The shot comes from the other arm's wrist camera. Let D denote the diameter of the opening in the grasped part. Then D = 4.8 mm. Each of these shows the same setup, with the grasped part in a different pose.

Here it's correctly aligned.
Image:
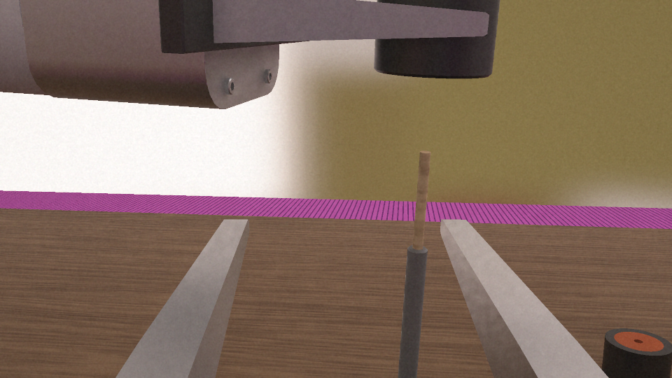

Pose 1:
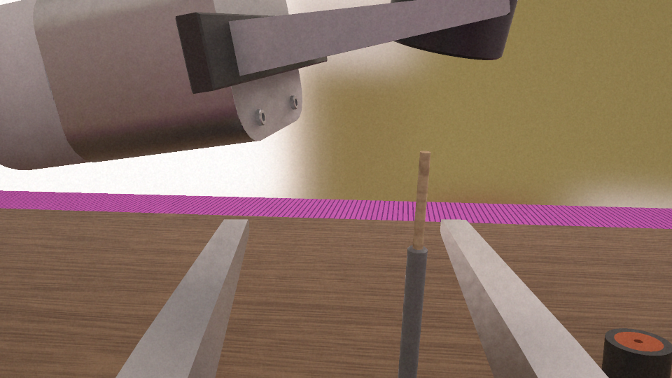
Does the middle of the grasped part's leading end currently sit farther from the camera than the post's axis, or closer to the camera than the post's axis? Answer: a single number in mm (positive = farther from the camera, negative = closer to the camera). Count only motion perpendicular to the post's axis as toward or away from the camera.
-0.1

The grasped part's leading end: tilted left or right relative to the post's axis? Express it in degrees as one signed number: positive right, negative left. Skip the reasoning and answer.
-9

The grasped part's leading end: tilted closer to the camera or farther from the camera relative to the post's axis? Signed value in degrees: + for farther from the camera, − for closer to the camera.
5
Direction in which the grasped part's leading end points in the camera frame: [-0.16, 0.90, 0.40]

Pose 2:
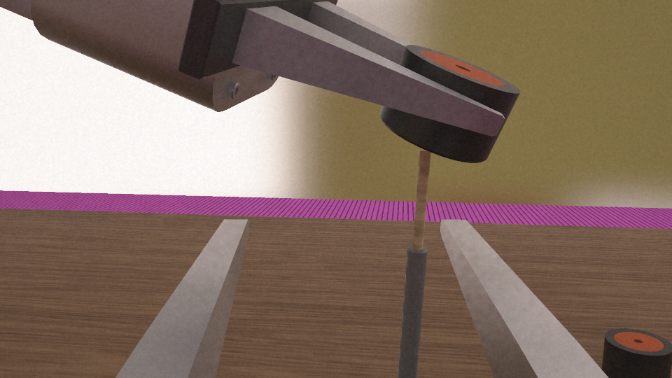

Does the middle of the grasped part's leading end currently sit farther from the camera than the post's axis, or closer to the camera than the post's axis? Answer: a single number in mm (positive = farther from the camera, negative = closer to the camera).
-4.2

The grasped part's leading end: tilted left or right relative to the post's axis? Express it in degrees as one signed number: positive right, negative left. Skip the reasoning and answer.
-19

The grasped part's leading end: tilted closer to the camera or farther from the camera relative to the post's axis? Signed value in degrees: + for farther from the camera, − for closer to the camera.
5
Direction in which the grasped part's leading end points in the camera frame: [-0.33, 0.86, 0.39]

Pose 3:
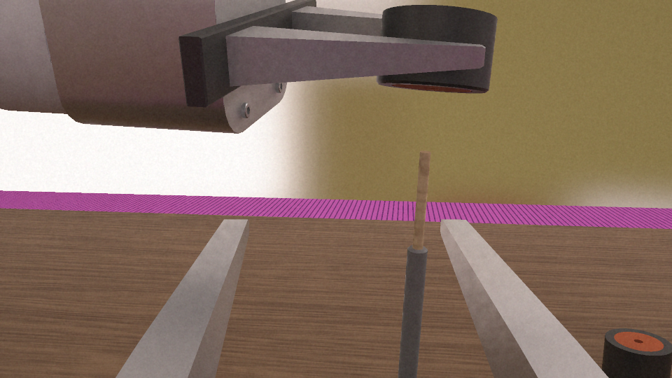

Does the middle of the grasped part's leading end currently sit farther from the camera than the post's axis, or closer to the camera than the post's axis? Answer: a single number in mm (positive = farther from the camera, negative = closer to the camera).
6.4

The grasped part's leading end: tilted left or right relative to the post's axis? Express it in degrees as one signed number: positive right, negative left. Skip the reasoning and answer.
-2

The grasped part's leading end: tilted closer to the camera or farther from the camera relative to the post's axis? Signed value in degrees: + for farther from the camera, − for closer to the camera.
-9
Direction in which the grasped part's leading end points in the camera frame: [-0.09, 0.99, 0.14]

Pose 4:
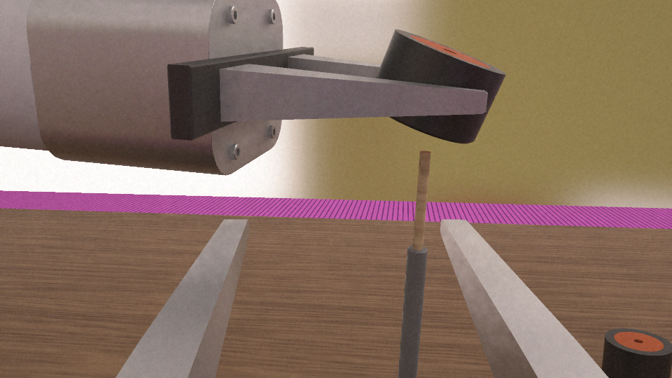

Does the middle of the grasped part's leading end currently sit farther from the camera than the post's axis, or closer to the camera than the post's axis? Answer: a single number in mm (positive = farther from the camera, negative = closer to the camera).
-0.6

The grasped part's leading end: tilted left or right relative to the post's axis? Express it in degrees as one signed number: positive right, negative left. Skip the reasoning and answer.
-19

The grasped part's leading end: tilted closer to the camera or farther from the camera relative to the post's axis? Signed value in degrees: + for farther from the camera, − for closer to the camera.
2
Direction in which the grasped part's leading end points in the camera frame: [-0.34, 0.87, 0.35]

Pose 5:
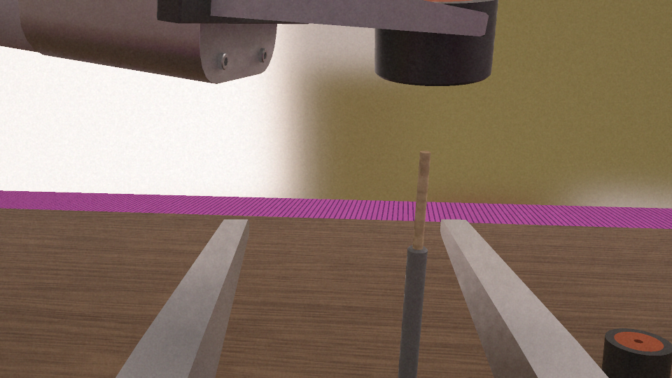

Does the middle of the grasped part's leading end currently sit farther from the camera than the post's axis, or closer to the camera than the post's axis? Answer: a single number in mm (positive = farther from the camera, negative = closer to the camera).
2.4

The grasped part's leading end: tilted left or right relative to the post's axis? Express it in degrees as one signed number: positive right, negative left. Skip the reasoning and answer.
1

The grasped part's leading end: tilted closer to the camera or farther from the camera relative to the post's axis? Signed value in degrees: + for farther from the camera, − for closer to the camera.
7
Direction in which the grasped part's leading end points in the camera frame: [0.01, 0.91, 0.41]

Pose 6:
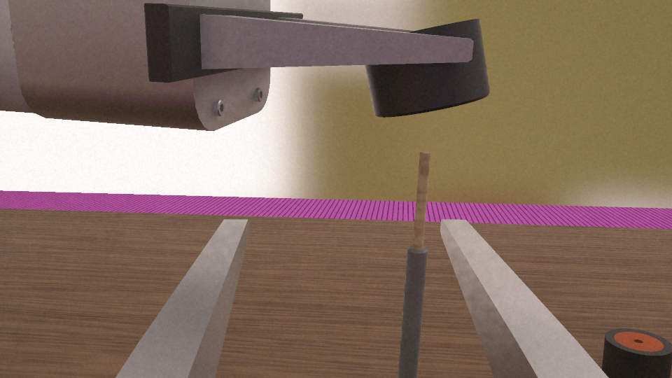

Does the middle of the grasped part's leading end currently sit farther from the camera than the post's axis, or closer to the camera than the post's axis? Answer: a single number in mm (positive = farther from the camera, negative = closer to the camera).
-1.2

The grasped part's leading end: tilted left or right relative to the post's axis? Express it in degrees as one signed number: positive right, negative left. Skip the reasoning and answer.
14

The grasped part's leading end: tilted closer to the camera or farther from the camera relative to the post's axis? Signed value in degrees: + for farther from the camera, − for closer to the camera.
-2
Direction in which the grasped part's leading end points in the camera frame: [0.20, 0.96, 0.21]

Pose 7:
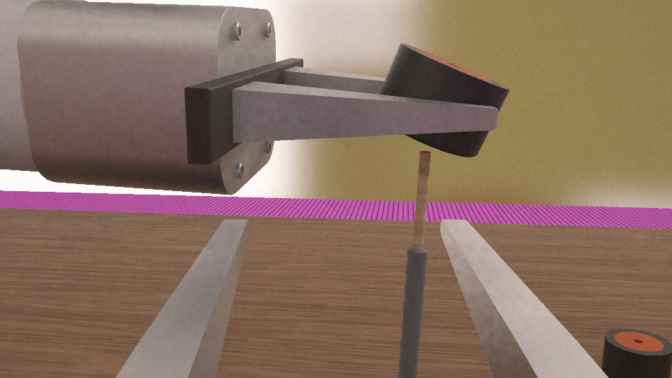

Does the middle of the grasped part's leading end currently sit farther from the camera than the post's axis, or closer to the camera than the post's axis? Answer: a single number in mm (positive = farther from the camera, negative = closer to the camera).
-0.9

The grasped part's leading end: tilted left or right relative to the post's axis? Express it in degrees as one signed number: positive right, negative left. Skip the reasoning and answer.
-20
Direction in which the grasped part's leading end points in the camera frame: [-0.37, 0.87, 0.31]
